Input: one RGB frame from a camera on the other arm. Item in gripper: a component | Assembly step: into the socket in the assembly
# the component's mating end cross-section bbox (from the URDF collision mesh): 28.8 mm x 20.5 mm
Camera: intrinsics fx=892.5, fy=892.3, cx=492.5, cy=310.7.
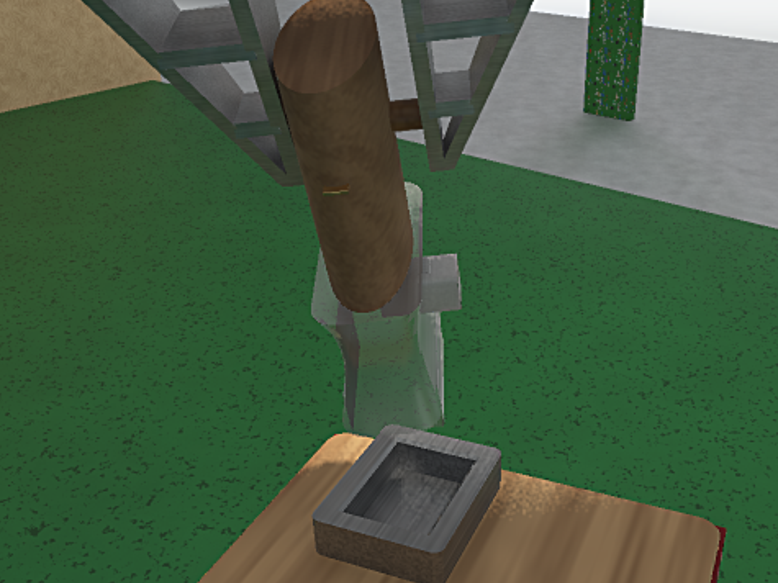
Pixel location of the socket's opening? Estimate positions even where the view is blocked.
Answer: (411, 482)
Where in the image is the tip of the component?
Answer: (401, 387)
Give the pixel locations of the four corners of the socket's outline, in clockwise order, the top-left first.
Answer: (397, 439), (475, 457), (427, 532), (342, 509)
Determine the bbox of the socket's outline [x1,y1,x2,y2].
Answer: [342, 439, 475, 532]
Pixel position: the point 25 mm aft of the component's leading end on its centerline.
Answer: (383, 306)
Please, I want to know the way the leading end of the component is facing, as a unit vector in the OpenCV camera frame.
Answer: [0.08, 0.76, 0.65]
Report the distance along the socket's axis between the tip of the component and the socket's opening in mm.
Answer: 31 mm
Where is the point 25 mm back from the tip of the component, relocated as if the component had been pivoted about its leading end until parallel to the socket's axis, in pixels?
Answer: (396, 292)
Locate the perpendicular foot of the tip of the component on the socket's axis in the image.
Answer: (407, 378)
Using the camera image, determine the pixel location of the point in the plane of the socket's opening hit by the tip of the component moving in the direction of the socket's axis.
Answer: (405, 491)
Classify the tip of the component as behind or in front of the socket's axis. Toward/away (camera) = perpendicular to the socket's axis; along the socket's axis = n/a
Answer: In front
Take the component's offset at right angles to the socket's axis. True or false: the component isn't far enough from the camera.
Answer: True
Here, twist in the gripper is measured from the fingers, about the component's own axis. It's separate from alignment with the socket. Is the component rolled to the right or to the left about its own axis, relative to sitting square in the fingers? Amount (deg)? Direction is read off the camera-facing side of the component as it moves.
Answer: 0.0 degrees
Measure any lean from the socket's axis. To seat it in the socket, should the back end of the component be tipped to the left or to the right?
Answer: right
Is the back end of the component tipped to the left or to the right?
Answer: left
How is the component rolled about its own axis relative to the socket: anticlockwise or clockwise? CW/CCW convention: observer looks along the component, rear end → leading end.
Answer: Anticlockwise
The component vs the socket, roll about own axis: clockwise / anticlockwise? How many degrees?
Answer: 23.3 degrees anticlockwise
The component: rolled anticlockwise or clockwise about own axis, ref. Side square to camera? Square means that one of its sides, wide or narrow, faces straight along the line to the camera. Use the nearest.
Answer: Clockwise
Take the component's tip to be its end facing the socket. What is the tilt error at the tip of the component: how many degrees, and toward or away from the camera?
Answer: 12.3° away from the camera
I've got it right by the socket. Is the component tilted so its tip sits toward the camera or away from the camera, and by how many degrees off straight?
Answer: Tip away from the camera, 12.3°
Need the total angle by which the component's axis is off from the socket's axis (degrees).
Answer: 14.0
